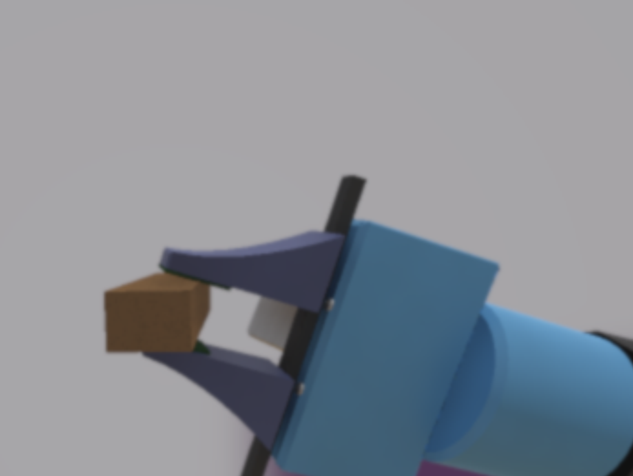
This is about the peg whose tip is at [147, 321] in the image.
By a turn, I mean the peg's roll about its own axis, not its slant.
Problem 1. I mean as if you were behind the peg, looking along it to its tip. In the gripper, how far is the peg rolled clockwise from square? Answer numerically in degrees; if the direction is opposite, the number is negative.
+18

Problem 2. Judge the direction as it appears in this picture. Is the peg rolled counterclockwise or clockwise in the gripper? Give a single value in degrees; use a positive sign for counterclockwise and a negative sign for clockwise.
+18
